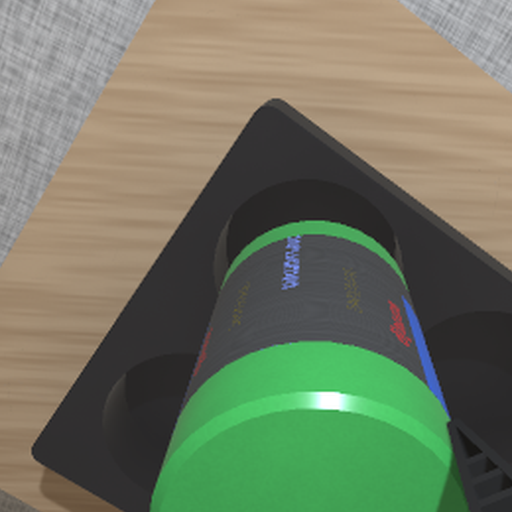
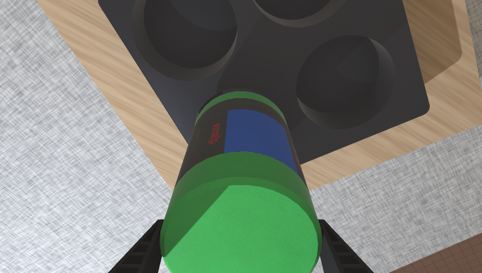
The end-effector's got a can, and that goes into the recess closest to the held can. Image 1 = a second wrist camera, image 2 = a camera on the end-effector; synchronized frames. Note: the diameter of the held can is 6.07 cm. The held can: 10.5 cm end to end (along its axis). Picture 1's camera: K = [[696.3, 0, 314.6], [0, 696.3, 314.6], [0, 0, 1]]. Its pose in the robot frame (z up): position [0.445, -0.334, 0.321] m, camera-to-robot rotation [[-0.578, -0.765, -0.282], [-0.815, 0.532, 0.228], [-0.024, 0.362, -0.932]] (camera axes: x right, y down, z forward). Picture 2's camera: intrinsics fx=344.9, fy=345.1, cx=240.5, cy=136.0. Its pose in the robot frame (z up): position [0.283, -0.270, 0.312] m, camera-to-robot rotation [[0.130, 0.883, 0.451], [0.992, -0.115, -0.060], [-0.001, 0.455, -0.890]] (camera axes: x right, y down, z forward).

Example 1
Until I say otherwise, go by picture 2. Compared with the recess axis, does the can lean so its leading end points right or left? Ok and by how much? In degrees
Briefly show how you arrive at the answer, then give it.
Leading end at (241, 135)
50 mm back along its center line: (241, 174)
If it were straight, that would be at (240, 179)
The difference has a component of 0.1 px right
At about 1.93 px/mm, that's 0.1 / 1.93 = 0.1 mm
Its tail end leans asin(0.1 / 50) = 0° that way
=> 0°
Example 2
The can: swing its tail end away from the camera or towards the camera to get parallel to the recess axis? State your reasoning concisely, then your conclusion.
If it were straight, the can would be seen about 27° from end-on
It's seen about 24° from end-on
Its tail end leans 27 - 24 = 3° towards the camera, so its leading end points away from the camera
=> away
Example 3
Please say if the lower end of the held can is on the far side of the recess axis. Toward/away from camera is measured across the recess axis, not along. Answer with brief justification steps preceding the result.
Picture 2: leading end at (241, 135), recess at (240, 131)
Picture 1: leading end at (314, 310), recess at (307, 273)
Let g be the gap along the axis, d the offset away from picture 2's camera, and s the offset to the right in picture 2
s ≈ 0.5 mm
In picture 2 it looks 2.5 mm out along the axis: 0.44 g + 0.9 d = 2.5
In picture 1 it looks 11.4 mm out along the axis: 0.31 g - 0.79 d + 0.53 s = 11.4
Solving: g = 19.1 mm, d = -6.6 mm
=> no
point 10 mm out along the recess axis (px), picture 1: (306, 283)
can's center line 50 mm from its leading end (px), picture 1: (314, 389)
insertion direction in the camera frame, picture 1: [0.02, -0.36, 0.93]
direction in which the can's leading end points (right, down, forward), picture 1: [0.00, -0.41, 0.91]
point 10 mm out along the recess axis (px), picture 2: (240, 138)
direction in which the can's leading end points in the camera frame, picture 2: [0.00, -0.41, 0.91]
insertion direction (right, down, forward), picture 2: [0.00, -0.46, 0.89]
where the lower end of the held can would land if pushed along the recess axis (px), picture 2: (241, 123)
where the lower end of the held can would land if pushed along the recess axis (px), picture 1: (315, 290)
